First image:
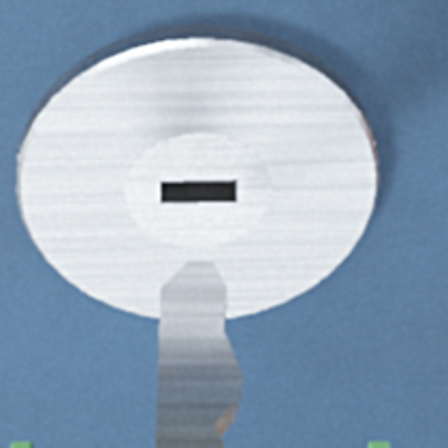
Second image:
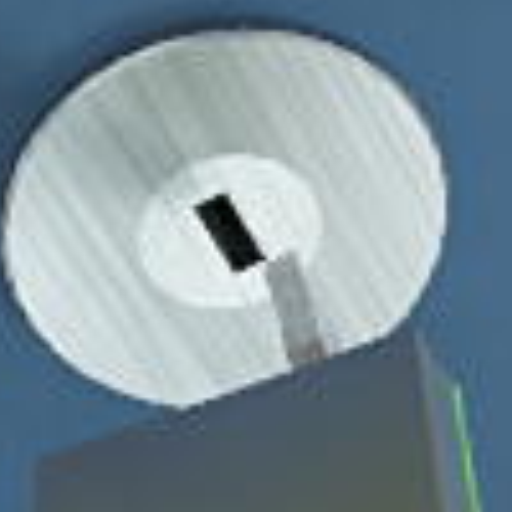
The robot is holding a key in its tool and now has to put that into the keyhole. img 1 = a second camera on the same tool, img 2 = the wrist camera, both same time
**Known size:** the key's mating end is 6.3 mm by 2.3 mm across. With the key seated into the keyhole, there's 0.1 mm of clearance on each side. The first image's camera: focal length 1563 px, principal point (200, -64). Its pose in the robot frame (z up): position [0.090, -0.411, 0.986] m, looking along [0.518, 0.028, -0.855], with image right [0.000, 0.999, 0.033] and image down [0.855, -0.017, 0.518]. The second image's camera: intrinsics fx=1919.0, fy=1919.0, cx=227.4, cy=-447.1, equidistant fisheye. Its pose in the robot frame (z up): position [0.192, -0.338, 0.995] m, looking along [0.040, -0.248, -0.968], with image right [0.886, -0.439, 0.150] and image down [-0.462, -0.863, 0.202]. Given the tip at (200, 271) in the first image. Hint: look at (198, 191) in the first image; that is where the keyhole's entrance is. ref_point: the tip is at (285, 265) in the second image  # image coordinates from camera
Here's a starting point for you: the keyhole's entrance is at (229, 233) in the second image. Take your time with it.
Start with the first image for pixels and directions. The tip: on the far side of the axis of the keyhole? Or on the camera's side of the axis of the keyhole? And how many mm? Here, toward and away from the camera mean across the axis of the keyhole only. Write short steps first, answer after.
The first image: tip at (200, 271), keyhole at (198, 191)
The second image: tip at (285, 265), keyhole at (229, 233)
Let g be the gap along the axis, d the offset away from the first image's camera, and s the offset to the right in the first image
s ≈ -0.2 mm
In the first image it looks 6.4 mm out along the axis: 0.65 g + 0.76 d = 6.4
In the second image it looks 2.8 mm across the axis (right is positive): 0.97 d - 0.26 s = 2.8
Solving: g = 6.5 mm, d = 2.8 mm
Answer: 2.8 mm to the far side
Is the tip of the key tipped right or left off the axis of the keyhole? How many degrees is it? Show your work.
Tip at (200, 271)
10 mm back along its center line: (200, 363)
If it were straight, that would be at (204, 363)
The difference has a component of 4.3 px left
At about 13.19 px/mm, that's 4.3 / 13.19 = 0.3 mm
Its tail end leans asin(0.3 / 10) = 2° that way, so its tip points right
Answer: 2° right
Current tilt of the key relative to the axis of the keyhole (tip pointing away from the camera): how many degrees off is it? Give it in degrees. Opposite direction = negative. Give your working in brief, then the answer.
If it were straight, the key would be seen about 43° from end-on
It's seen about 43° from end-on
Its tail end leans 43 - 43 = 0°
Answer: 0
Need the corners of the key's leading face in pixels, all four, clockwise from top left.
(188, 260), (212, 260), (212, 281), (188, 281)
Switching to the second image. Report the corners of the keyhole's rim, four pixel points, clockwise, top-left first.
(191, 206), (224, 190), (267, 259), (234, 275)
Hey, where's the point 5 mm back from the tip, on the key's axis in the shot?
(300, 310)
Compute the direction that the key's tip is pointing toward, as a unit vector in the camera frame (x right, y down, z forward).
[-0.16, -0.23, 0.96]
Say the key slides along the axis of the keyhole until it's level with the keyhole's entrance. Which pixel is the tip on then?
(268, 214)
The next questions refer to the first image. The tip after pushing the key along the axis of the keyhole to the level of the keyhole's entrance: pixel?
(198, 217)
